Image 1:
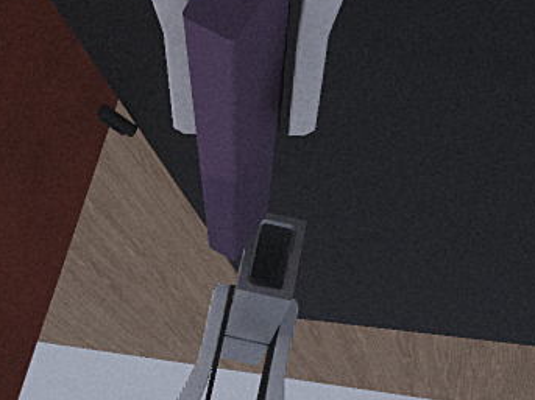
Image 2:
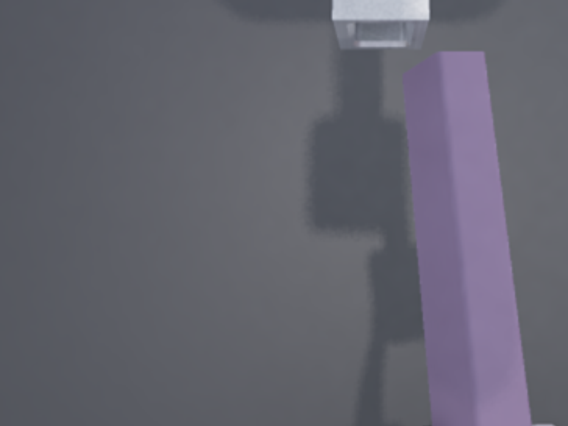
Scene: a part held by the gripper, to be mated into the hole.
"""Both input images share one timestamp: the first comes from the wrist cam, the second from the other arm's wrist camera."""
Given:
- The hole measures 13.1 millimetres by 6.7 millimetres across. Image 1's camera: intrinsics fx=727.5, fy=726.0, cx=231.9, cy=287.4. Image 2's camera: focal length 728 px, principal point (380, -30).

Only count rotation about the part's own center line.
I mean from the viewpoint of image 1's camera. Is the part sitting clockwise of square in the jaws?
Yes

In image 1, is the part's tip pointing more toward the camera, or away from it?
Away

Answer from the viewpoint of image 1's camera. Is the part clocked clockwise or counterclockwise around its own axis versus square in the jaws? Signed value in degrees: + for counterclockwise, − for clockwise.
-30

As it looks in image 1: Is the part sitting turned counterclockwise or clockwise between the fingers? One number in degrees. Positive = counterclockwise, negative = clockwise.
-30
